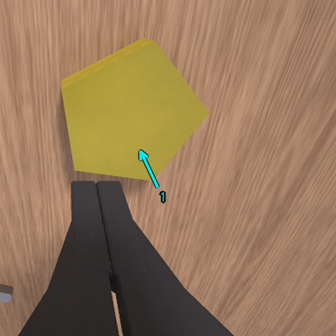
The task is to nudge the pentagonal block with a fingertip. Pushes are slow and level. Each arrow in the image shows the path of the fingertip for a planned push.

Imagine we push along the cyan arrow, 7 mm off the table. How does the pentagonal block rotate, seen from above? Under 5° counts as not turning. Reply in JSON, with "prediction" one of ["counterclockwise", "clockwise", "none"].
{"prediction": "none"}
